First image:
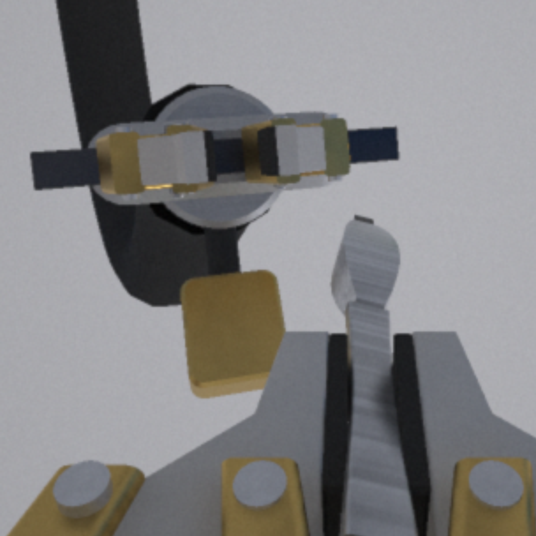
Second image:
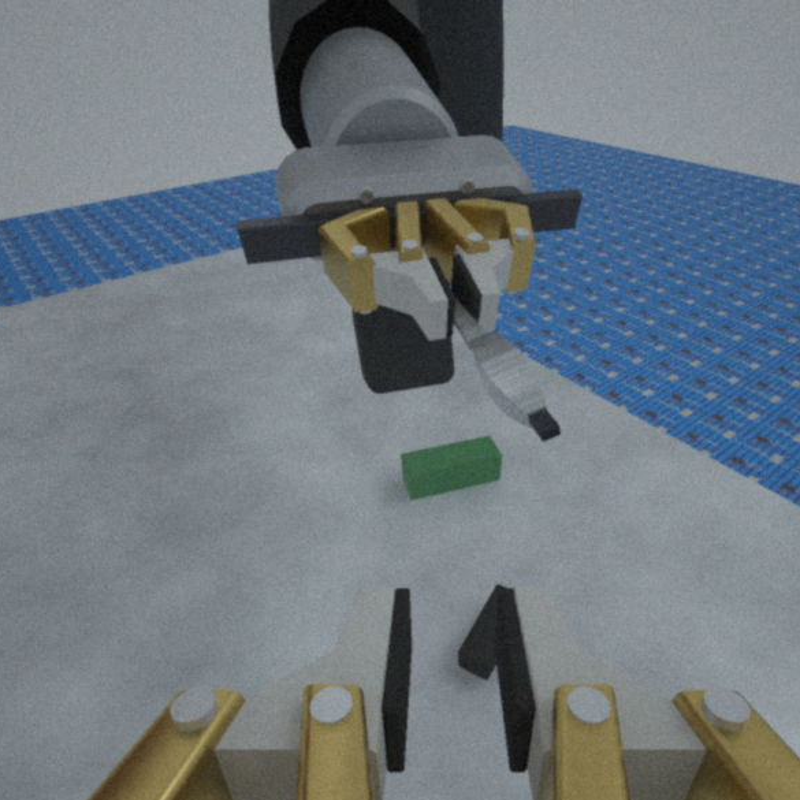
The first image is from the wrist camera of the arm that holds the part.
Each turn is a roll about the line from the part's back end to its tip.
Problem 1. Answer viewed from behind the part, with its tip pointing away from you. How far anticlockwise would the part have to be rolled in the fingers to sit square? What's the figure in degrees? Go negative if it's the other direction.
16
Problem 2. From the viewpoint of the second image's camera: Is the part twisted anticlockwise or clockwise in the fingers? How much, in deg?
anticlockwise, 16°
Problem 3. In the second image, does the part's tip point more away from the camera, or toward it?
toward
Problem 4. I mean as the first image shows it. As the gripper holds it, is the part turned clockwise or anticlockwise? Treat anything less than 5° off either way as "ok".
clockwise
